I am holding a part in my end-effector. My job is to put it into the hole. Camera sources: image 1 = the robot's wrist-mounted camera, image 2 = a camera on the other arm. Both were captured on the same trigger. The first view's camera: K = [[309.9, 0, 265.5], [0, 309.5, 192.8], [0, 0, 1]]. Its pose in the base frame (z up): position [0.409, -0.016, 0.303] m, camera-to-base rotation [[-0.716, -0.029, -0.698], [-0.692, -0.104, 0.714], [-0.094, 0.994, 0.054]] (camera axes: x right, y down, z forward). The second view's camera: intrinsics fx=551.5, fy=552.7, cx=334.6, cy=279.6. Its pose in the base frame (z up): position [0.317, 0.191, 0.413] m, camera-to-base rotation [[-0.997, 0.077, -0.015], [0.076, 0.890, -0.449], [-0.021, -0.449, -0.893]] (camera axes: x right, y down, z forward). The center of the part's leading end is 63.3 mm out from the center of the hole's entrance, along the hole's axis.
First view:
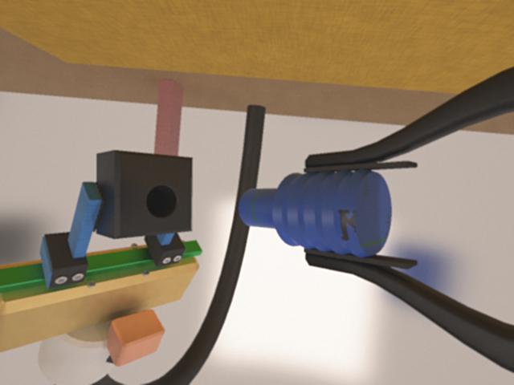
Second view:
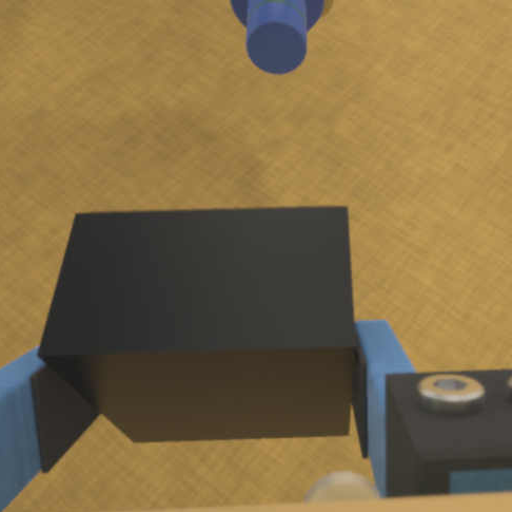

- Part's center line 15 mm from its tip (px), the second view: (277, 14)
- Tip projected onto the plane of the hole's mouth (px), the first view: (171, 201)
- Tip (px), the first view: (252, 207)
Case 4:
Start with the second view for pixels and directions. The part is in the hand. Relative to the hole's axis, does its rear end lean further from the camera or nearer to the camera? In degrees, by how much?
1 degree further
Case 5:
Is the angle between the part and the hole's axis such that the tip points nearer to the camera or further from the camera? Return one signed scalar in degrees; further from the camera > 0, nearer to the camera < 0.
-1
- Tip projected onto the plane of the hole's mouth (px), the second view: (268, 259)
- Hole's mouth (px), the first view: (162, 201)
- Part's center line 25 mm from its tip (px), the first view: (301, 209)
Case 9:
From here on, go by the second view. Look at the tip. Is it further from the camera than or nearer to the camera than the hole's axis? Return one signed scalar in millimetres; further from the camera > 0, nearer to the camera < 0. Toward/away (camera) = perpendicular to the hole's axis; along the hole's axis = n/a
-1.1
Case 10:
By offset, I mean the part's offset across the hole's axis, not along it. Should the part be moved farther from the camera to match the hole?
Yes
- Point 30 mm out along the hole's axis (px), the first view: (194, 203)
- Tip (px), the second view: (276, 49)
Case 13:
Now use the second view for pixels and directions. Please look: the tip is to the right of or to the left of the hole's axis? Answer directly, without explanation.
Right
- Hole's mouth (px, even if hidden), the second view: (242, 261)
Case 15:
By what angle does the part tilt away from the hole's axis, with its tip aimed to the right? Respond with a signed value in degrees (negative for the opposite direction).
1
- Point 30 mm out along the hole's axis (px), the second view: (249, 147)
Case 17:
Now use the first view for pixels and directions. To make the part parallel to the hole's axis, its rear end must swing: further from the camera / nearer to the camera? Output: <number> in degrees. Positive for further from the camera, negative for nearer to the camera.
1
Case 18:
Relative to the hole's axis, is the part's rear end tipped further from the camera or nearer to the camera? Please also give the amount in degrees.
1 degree nearer
